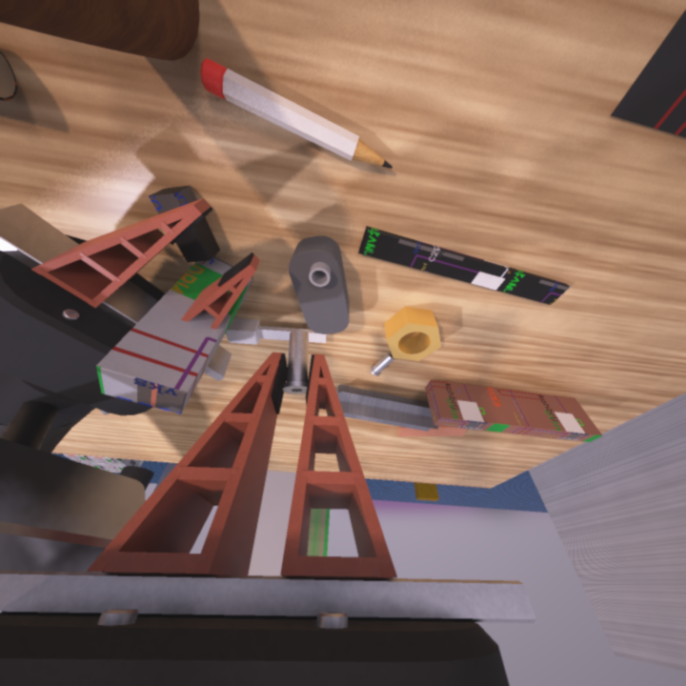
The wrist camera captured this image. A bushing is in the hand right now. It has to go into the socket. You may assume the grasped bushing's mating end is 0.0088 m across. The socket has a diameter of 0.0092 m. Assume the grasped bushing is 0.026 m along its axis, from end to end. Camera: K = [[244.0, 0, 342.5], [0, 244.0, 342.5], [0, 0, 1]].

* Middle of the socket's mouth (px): (319, 277)
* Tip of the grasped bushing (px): (299, 334)
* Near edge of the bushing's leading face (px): (300, 330)
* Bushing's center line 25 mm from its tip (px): (297, 386)
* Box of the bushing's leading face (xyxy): [289, 329, 308, 339]
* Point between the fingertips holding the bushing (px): (299, 363)
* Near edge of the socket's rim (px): (321, 270)
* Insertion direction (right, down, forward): [0.03, -0.71, 0.71]
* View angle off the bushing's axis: 60.9°
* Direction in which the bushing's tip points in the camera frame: [-0.04, -0.89, 0.46]
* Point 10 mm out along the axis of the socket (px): (317, 286)
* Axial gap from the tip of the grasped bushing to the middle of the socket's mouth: 44.8 mm
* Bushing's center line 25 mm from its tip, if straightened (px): (289, 378)
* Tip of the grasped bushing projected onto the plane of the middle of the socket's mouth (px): (311, 283)
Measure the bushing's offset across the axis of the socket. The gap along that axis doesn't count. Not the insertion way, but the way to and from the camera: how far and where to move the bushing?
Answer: 5.1 mm closer to the camera
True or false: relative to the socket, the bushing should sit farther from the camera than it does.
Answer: False
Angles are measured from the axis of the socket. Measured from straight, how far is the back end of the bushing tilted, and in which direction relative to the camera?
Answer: 16.1°, away from the camera
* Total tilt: 18.2°
